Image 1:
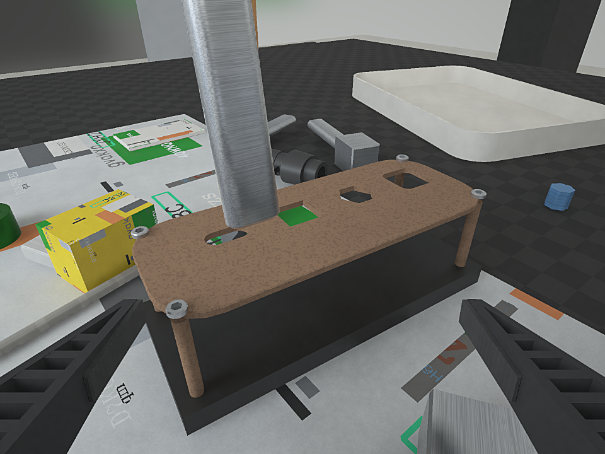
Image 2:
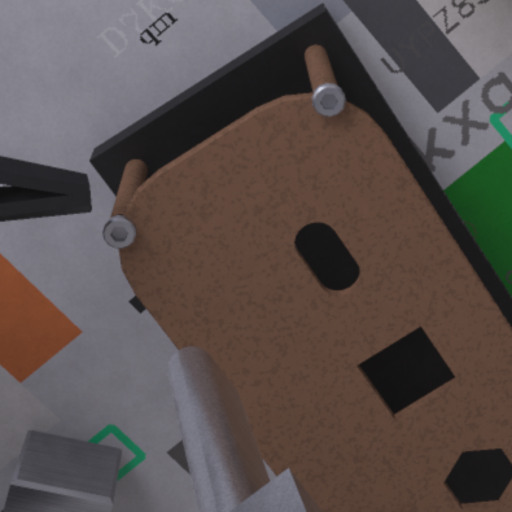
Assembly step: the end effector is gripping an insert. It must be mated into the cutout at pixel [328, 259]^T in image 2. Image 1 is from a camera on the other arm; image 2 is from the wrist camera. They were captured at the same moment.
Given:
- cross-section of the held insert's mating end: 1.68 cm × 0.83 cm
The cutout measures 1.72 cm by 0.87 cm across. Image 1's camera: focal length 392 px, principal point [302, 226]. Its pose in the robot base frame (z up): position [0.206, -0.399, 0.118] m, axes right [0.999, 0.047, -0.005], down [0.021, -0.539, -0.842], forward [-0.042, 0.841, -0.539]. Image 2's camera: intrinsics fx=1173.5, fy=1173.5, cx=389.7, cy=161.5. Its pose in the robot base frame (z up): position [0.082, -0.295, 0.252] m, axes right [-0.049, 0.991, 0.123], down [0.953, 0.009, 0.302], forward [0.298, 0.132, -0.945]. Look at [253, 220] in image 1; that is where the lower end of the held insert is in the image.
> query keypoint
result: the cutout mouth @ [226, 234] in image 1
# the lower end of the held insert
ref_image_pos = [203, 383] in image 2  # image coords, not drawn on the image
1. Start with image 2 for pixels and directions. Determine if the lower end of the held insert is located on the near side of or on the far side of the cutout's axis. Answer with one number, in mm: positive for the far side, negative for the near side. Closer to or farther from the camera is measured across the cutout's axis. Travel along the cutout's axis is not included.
13.8
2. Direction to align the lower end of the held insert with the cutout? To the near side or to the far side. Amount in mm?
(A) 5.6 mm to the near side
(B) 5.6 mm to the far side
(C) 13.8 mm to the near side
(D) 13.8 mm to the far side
C
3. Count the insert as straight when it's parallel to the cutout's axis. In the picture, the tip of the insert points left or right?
left
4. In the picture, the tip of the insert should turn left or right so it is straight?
right
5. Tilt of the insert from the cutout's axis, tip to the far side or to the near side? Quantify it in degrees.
far side, 5 degrees
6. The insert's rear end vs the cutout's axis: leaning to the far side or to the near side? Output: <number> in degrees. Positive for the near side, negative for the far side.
5
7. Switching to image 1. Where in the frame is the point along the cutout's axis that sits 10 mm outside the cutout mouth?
[223, 212]
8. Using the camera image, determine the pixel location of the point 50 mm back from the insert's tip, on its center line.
[222, 32]
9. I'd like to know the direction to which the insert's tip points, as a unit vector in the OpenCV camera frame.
[0.10, 0.91, 0.41]
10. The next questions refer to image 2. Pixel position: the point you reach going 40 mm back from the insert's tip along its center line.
[233, 484]
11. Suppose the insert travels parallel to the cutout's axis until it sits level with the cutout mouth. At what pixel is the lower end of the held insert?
[206, 331]
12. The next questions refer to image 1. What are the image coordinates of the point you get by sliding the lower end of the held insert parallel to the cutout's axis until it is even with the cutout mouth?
[258, 276]
